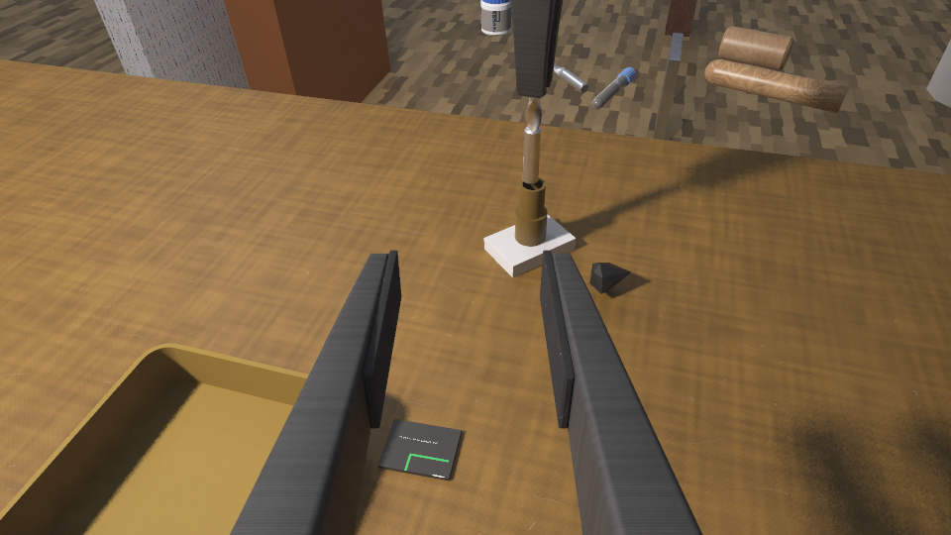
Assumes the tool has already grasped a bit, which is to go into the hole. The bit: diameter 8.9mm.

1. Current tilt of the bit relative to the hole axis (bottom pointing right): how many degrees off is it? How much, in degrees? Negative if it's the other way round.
0
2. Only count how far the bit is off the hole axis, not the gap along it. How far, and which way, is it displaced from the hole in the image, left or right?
1.3 mm left
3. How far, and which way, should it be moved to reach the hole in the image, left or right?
1.3 mm right
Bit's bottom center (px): (530, 180)
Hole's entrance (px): (532, 184)
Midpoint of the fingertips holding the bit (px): (534, 89)
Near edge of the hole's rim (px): (532, 190)
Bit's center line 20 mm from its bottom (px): (531, 149)
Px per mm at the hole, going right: 1.8
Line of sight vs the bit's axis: 56 degrees
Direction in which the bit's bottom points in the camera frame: [0.03, 0.74, 0.67]
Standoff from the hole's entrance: 0.11 cm
